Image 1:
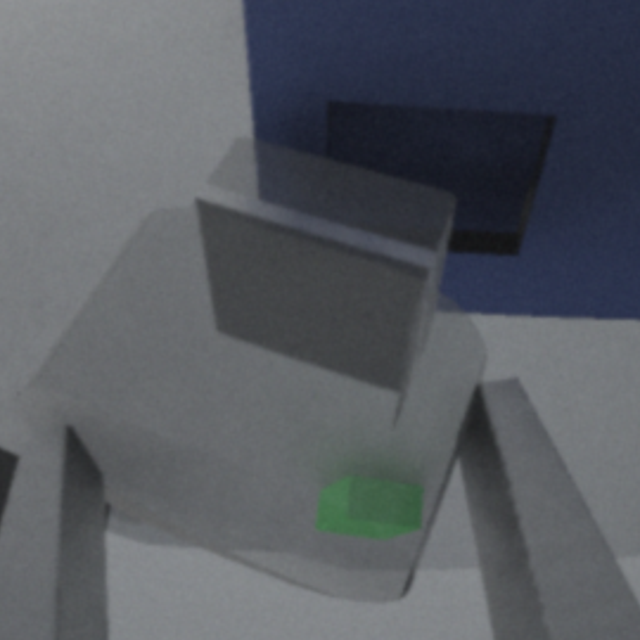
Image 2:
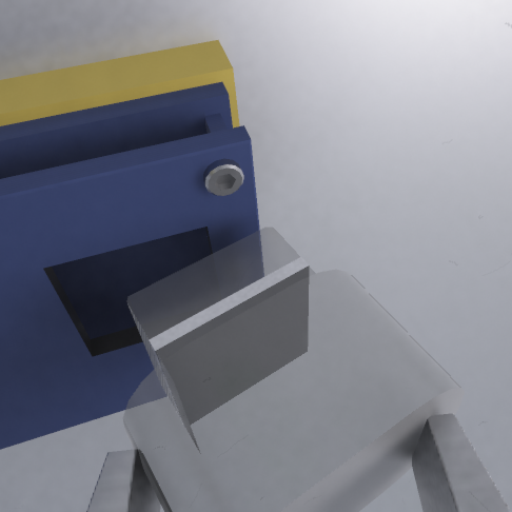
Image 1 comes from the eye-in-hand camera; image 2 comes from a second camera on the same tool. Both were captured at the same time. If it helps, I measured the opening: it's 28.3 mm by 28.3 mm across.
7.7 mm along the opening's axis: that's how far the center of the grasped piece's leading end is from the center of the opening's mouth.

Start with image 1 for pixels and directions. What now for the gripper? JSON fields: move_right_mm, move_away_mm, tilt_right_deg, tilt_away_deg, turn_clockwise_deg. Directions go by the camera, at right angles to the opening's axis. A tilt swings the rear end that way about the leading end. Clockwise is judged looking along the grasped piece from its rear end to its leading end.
{"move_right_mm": 11.3, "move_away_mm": -1.7, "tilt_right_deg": 16, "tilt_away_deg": 2, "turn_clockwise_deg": 0}

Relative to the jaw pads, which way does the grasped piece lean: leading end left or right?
right

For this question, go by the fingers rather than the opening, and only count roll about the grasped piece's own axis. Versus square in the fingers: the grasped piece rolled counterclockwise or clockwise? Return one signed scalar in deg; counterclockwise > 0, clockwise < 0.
-1

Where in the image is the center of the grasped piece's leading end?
(343, 235)

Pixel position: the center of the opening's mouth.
(432, 186)

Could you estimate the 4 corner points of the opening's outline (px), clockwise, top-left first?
(327, 100), (557, 115), (518, 256), (326, 244)

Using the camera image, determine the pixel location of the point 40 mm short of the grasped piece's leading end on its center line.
(205, 507)

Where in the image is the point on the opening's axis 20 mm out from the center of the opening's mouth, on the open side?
(430, 312)

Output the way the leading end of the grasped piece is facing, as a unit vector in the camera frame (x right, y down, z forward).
[0.39, -0.62, 0.68]

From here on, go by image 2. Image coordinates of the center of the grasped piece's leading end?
(210, 304)

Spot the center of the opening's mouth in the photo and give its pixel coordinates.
(145, 296)

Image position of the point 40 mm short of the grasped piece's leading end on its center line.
(346, 494)

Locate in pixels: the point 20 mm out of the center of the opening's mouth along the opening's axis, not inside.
(163, 386)

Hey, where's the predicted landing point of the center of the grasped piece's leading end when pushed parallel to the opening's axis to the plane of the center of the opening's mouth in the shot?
(201, 273)

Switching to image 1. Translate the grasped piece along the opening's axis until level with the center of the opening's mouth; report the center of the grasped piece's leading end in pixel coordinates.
(348, 190)
